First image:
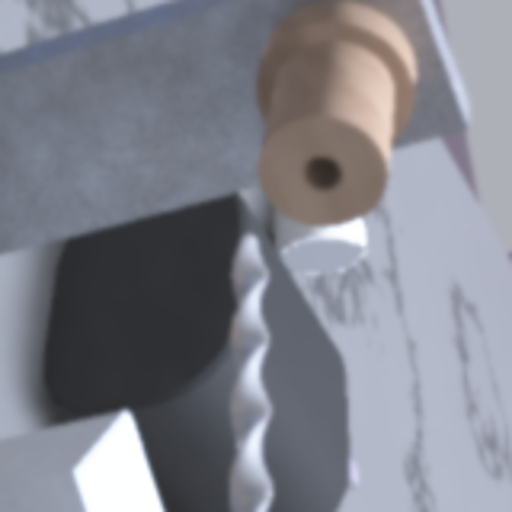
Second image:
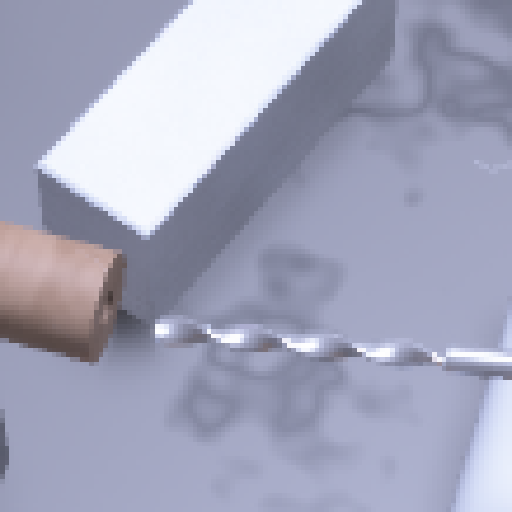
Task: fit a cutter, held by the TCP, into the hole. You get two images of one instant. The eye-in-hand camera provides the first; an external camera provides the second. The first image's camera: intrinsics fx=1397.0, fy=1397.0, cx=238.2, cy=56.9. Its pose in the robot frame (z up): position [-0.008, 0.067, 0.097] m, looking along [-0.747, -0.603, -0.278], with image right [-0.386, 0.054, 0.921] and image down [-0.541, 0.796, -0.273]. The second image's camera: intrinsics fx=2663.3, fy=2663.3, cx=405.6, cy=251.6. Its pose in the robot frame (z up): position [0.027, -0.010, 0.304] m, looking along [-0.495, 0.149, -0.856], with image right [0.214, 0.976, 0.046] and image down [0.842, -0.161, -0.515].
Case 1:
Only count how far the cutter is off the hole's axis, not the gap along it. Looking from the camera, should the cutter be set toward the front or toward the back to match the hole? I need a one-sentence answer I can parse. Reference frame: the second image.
It should be set toward the front.
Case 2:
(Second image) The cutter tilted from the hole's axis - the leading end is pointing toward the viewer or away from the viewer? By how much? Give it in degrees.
0.8° away
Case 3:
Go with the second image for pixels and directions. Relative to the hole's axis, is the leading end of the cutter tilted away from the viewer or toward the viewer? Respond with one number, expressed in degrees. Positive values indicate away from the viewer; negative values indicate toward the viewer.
0.8
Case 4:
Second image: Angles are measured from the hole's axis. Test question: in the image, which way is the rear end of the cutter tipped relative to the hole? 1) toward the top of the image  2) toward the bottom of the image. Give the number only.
1
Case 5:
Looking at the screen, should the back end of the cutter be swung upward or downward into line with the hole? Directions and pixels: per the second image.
downward
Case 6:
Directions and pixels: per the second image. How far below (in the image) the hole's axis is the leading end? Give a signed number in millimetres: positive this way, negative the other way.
0.8
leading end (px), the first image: (250, 247)
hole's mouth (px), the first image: (322, 173)
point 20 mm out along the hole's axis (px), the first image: (302, 310)
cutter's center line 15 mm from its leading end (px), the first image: (250, 368)
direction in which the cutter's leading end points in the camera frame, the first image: [0.01, -0.54, 0.84]
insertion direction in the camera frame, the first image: [0.13, -0.45, 0.88]
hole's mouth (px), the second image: (107, 308)
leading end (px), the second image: (157, 329)
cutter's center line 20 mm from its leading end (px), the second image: (345, 348)
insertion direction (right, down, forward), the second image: [-0.96, -0.25, 0.10]
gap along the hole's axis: 4.0 mm
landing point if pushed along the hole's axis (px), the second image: (120, 319)
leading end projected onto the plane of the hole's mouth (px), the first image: (255, 222)
